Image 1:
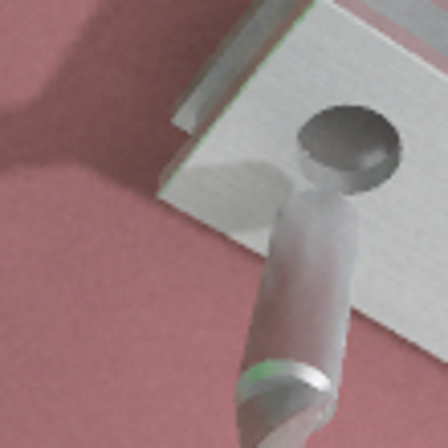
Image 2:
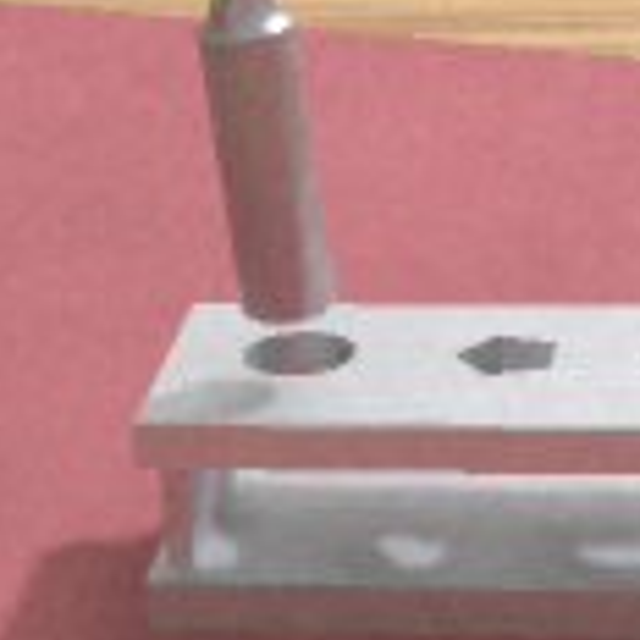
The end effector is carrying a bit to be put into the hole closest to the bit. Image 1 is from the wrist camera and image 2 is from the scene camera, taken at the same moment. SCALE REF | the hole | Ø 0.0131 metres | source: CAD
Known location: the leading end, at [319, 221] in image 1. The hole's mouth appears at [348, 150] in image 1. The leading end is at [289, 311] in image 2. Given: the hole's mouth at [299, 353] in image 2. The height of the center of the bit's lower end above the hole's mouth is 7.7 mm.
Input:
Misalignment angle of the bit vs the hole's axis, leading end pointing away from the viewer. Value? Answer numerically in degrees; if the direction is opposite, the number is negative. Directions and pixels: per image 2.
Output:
1

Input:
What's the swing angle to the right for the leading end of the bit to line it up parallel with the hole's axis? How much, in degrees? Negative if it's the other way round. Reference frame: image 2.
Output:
-5

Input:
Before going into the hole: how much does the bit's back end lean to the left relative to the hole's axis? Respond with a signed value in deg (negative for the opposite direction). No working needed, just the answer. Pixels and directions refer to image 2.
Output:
5
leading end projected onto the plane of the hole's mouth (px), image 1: [320, 187]
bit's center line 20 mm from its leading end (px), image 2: [263, 144]
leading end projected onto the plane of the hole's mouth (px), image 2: [294, 375]
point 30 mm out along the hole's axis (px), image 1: [346, 294]

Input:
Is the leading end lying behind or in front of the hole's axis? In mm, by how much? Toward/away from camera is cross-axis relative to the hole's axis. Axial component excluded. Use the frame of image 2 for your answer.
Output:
6 mm in front

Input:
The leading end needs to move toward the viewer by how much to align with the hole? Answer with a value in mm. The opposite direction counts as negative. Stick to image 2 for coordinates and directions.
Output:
-6

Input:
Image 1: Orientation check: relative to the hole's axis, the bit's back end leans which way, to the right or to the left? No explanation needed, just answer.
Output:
left

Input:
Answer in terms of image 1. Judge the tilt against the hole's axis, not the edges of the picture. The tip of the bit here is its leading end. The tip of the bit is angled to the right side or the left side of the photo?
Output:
It is angled to the right side.

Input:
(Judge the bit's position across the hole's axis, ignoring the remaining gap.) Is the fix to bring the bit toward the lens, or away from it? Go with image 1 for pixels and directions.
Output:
Toward the lens, 6 mm.

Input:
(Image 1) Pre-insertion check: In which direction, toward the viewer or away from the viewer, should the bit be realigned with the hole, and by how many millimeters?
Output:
Toward the viewer, 6 mm
